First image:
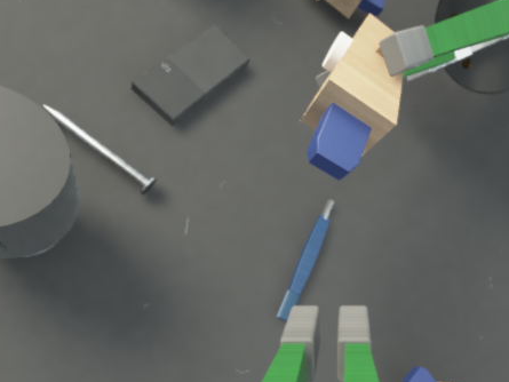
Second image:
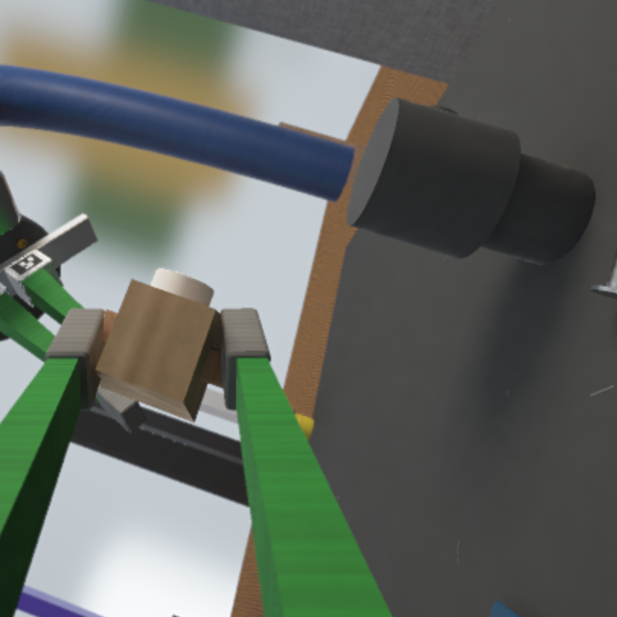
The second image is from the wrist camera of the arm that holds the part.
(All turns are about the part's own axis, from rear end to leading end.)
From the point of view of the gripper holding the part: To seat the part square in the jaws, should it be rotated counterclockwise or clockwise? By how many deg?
counterclockwise, 20.1°

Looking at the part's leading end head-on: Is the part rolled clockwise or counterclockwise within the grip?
counterclockwise

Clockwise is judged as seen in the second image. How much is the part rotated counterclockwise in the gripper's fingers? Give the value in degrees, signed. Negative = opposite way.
-20.1
